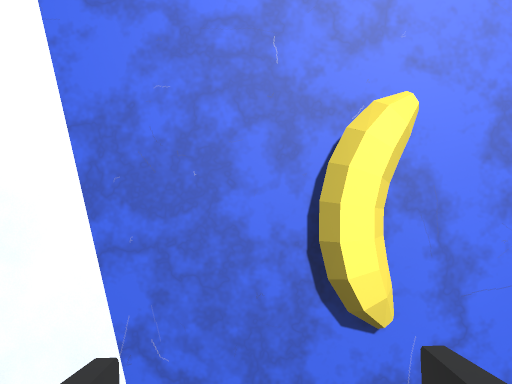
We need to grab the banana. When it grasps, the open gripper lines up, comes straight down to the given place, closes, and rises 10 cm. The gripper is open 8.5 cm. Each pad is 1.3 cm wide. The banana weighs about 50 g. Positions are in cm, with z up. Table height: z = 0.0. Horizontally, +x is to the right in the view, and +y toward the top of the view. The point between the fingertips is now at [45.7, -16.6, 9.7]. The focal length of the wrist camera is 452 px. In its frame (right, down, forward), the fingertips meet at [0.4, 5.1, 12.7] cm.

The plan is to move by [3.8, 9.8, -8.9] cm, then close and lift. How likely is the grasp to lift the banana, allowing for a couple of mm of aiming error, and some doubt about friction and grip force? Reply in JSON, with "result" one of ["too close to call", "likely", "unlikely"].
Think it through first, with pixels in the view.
Open fingertips: [257, 98] and [436, 90]
Their height above the table: 0.8 cm
Way in: clear.
The fingers overlap it by 1.0 cm from their tips.
They meet a corner or a slope.
That's too steep for friction to hold.
Answer: {"result": "unlikely"}

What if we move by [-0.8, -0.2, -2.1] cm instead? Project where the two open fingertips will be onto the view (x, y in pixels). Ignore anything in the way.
[115, 358] and [374, 348]

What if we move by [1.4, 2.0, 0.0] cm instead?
[167, 308] and [469, 296]
